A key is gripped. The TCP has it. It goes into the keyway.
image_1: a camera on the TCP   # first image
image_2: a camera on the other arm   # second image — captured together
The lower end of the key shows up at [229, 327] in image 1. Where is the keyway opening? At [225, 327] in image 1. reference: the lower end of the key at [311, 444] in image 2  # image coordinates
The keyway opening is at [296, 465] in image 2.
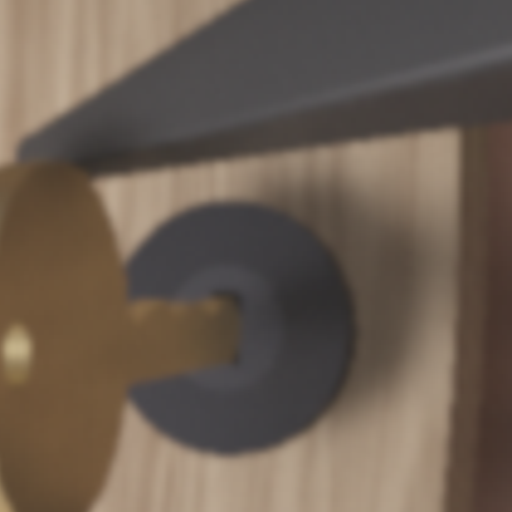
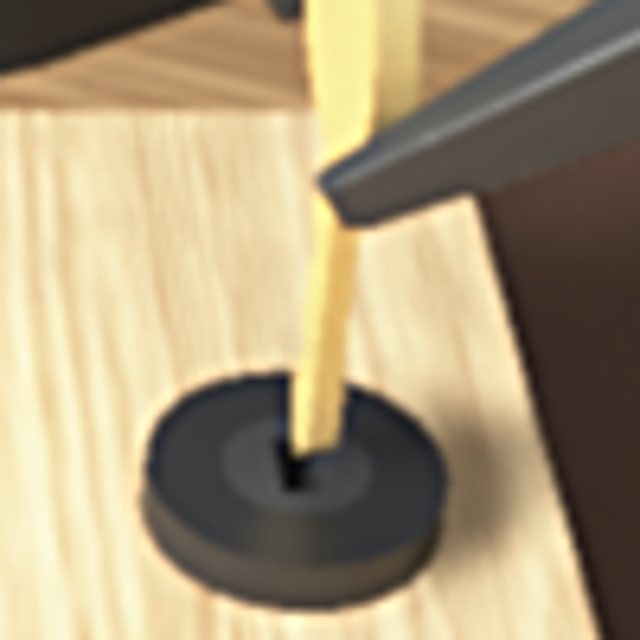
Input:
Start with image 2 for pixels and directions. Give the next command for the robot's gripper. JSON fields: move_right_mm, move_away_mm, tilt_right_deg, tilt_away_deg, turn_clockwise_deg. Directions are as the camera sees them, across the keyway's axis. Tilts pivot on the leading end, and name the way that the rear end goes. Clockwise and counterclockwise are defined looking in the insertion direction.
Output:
{"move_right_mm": -1.1, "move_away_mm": -0.3, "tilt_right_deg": 0, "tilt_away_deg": 4, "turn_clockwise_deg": 2}
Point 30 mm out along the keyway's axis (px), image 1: [131, 316]
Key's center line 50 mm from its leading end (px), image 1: [24, 352]
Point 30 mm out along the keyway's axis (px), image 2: [330, 181]
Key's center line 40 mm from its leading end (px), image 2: [352, 76]
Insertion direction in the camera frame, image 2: [-0.02, 0.80, 0.59]
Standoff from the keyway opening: 2.3 mm
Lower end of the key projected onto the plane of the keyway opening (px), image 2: [308, 465]
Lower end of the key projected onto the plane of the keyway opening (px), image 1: [235, 327]
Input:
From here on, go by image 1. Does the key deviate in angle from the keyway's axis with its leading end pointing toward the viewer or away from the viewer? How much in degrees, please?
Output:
Toward, 1.0°
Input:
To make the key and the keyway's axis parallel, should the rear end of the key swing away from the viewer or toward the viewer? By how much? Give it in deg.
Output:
Toward, 1.0°
